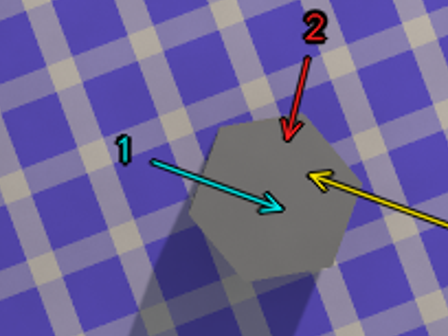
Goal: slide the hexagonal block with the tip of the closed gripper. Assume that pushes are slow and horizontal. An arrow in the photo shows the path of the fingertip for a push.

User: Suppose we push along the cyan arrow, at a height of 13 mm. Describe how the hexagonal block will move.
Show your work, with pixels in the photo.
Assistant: The push goes from [153, 162] to [280, 208].
In the photo, it goes mostly right.
The center of mass is at [274, 195].
The push's line passes below the center of mass.
Pushing right, below the center of mass, turns it counterclockwise.
Answer: It slides, and turns counterclockwise by about 25° (seen from above).
